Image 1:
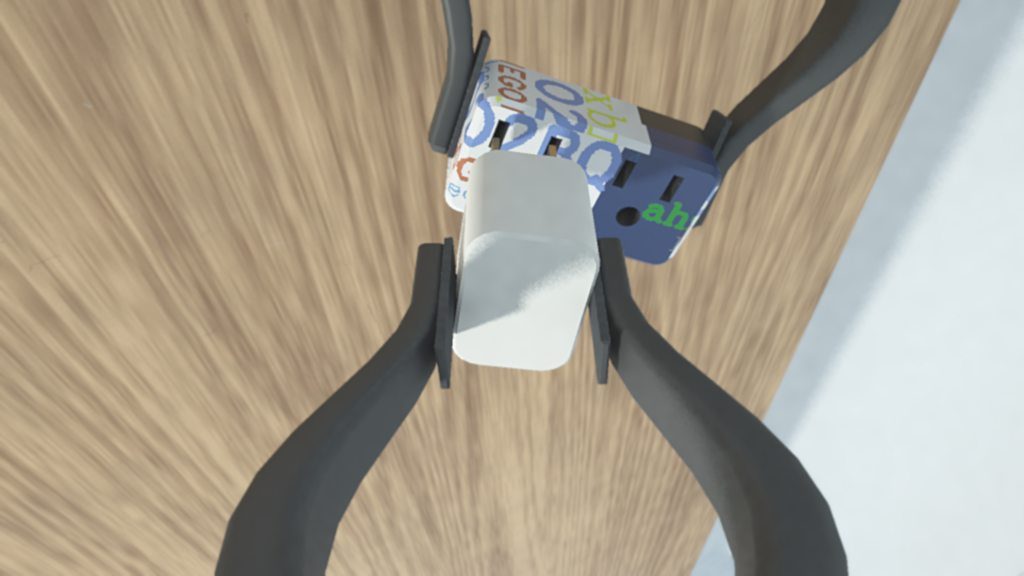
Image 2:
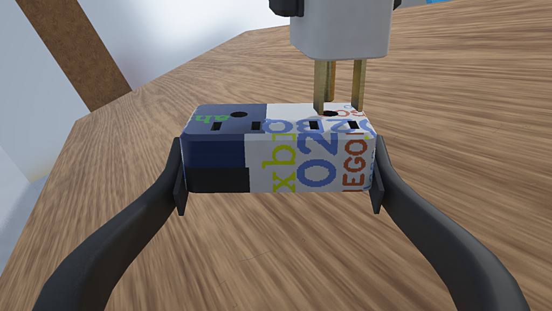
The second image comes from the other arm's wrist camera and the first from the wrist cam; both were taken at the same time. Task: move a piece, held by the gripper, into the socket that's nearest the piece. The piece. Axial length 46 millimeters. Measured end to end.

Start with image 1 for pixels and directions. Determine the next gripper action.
Roll the piece 10.9° clockwise, as seen from its rear end. Then push it straight in.
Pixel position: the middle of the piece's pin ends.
[518, 172]
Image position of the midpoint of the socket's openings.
[517, 161]
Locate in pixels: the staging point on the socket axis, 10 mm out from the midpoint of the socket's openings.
[518, 185]
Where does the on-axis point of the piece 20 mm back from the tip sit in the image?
[519, 225]
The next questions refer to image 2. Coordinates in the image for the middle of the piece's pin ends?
[332, 105]
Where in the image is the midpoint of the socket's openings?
[331, 119]
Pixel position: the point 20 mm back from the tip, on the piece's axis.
[335, 43]
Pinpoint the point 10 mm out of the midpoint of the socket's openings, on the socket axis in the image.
[333, 90]
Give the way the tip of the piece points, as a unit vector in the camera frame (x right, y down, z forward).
[0.01, 0.90, 0.43]
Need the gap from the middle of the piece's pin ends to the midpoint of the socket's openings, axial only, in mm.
4.8
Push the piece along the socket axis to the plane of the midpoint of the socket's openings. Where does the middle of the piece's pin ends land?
[331, 119]
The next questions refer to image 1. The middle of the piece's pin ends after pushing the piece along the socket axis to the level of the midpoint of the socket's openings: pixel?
[517, 160]
